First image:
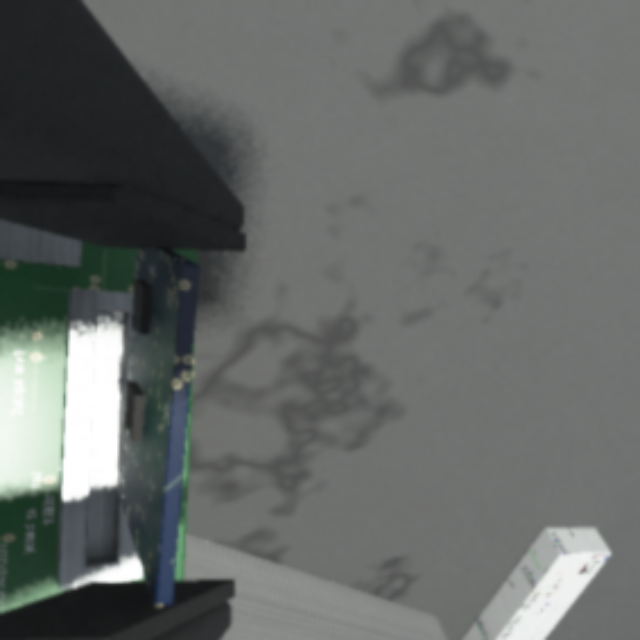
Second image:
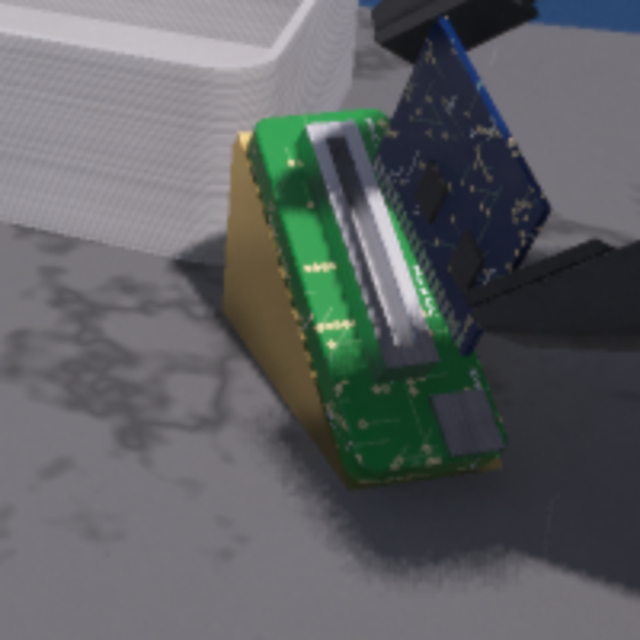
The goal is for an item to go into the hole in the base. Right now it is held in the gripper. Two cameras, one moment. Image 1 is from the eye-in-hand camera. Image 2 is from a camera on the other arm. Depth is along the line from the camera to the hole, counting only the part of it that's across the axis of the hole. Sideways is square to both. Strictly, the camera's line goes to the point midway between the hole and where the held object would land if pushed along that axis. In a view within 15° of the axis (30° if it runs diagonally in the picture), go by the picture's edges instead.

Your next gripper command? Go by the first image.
Tilt the item's rear end 10 degrees toward the top of the picture, pivoting on its leading end. Shift the item 1.7 mm to the left and 11.5 mm toward the bottom of the picture. Then guide it straight in.
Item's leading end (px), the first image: x=135, y=370
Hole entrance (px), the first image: x=107, y=437
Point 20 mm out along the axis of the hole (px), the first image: x=126, y=451
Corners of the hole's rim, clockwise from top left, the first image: x=97, y=309, x=128, y=311, x=117, y=562, x=86, y=566
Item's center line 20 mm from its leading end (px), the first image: x=153, y=402
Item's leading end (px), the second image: x=417, y=256
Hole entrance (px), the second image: x=370, y=237
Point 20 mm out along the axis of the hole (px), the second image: x=407, y=185
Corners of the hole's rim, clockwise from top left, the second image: x=326, y=137, x=344, y=135, x=417, y=345, x=397, y=348
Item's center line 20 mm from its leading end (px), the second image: x=454, y=181
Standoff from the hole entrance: 16.7 mm
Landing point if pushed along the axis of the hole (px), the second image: x=385, y=298
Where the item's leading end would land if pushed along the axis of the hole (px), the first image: x=119, y=366
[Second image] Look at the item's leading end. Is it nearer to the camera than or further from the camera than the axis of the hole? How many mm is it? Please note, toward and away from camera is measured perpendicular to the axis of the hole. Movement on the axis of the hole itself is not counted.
8.2 mm nearer
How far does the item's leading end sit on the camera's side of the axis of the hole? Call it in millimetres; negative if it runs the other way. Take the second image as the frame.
8.2
